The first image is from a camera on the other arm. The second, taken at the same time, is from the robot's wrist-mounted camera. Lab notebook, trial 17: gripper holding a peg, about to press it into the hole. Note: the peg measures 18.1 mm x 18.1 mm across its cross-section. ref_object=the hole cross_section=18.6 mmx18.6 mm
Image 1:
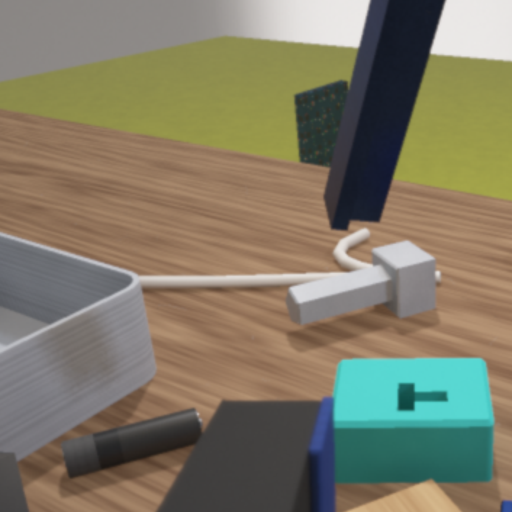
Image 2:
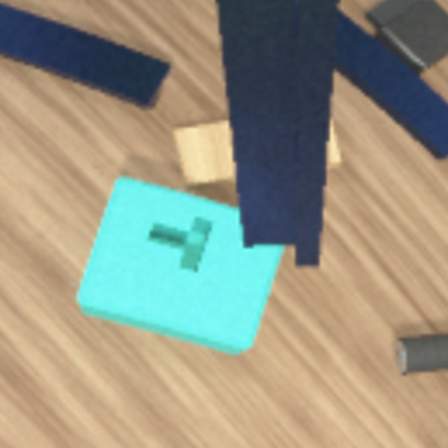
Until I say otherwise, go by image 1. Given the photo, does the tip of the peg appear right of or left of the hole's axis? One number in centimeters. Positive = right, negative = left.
-2.28
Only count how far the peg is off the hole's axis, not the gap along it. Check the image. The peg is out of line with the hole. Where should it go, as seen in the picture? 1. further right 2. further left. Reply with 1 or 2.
1
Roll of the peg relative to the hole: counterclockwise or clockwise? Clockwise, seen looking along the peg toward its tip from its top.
Counterclockwise
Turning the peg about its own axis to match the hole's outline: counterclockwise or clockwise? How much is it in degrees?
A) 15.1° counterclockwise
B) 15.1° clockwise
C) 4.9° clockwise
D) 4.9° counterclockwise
B
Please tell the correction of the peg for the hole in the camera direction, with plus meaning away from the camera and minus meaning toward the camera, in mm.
-9.6 mm
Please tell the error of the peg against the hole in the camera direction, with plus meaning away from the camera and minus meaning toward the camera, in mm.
+9.6 mm
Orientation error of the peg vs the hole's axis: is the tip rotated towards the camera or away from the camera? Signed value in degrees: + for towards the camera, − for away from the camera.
-15.1
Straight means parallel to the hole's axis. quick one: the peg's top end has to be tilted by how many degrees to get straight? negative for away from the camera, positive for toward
-15.1°
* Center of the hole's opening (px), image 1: [422, 396]
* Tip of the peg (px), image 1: [352, 216]
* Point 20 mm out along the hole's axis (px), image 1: [421, 349]
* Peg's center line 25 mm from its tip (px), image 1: [368, 154]
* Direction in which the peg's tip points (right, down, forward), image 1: [-0.26, 0.73, 0.64]
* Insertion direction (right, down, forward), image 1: [0.02, 0.89, 0.45]
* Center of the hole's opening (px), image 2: [178, 238]
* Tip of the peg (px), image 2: [281, 237]
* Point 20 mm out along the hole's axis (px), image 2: [183, 224]
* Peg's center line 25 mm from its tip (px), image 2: [280, 180]
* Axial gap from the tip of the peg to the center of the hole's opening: 6.82 cm
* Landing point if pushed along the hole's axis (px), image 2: [238, 282]
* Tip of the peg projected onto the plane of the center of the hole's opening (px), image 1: [361, 384]
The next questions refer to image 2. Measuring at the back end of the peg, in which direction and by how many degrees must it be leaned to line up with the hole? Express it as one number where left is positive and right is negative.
-11.4°
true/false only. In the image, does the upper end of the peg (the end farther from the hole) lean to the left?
true
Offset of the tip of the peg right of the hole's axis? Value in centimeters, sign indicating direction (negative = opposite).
1.97
